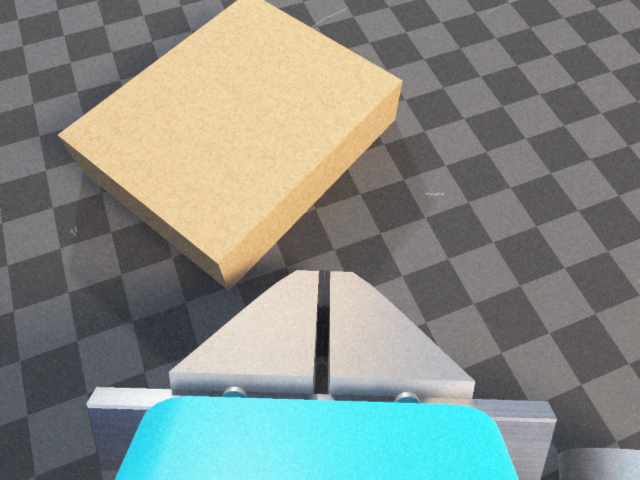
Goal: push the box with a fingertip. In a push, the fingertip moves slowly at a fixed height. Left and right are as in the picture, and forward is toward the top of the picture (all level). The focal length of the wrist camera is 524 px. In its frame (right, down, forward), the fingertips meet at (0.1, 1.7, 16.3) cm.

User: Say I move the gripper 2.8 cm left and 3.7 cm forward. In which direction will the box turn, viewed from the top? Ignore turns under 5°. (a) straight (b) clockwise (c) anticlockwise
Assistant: b

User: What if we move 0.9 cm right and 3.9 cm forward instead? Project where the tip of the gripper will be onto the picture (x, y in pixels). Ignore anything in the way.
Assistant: (349, 189)
